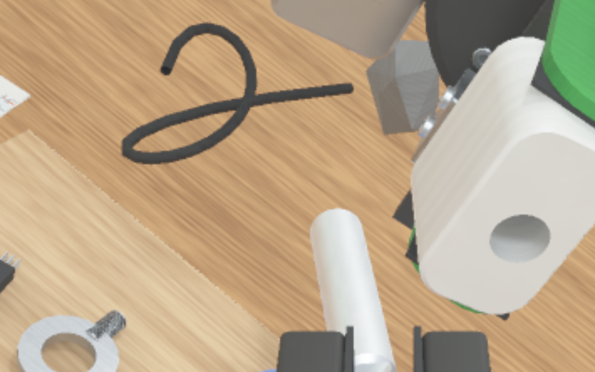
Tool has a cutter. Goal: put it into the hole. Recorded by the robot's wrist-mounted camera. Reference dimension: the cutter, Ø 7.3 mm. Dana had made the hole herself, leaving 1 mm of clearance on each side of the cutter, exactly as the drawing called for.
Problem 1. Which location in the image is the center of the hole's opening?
[520, 239]

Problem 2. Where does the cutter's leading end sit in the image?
[335, 228]

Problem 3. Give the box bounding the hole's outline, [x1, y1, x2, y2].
[489, 214, 550, 262]

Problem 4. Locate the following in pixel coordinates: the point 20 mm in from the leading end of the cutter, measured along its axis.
[352, 310]

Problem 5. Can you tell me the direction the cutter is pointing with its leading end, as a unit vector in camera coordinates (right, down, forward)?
[-0.14, -0.61, 0.78]

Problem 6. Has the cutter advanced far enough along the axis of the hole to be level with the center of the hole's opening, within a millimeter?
No

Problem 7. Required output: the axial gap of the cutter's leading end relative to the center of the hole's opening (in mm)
12.3 mm

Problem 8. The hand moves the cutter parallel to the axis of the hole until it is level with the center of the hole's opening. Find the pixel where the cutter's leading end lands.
[334, 177]

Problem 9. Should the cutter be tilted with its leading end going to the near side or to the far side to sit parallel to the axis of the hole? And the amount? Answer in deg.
Near side, 6 deg

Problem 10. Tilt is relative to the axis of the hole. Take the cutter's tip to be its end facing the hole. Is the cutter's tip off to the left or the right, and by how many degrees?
The left, 6°

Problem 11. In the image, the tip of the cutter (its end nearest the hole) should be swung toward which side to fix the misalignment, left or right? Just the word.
right

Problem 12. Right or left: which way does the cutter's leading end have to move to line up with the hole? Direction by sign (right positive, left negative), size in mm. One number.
26.7

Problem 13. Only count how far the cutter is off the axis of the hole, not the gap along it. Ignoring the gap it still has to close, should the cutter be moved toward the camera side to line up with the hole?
No

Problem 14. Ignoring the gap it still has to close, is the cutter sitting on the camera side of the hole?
Yes
